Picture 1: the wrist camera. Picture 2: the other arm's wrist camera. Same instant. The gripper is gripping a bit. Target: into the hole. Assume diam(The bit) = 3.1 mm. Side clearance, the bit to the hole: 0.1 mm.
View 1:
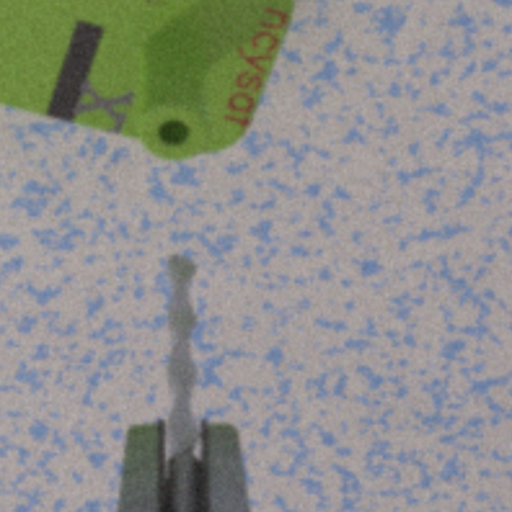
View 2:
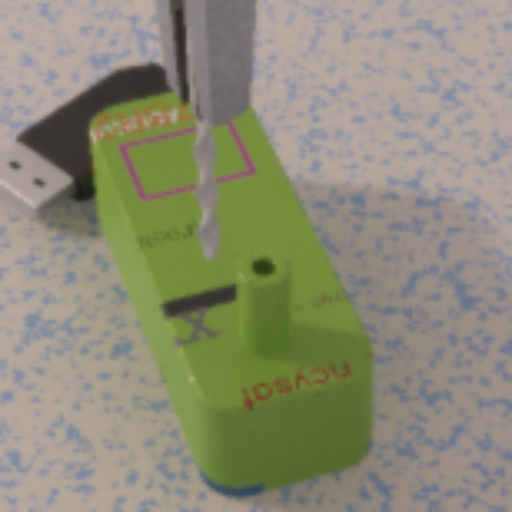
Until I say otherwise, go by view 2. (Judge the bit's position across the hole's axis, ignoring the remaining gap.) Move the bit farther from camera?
Yes

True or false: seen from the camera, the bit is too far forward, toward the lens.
True

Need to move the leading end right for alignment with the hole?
yes
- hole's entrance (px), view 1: (174, 134)
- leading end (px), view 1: (182, 261)
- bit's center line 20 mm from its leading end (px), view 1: (183, 400)
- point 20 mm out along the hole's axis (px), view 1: (175, 256)
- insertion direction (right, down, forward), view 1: [0.02, -0.42, 0.91]
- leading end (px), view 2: (209, 252)
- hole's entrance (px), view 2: (263, 266)
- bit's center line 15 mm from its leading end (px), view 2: (205, 172)
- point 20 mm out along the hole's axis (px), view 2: (260, 163)
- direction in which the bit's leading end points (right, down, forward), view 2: [0.03, 0.77, 0.63]
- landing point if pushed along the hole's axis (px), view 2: (212, 299)
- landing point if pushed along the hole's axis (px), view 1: (181, 206)

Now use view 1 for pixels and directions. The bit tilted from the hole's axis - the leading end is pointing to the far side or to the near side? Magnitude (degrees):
0°

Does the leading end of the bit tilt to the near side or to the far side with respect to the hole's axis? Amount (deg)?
0°
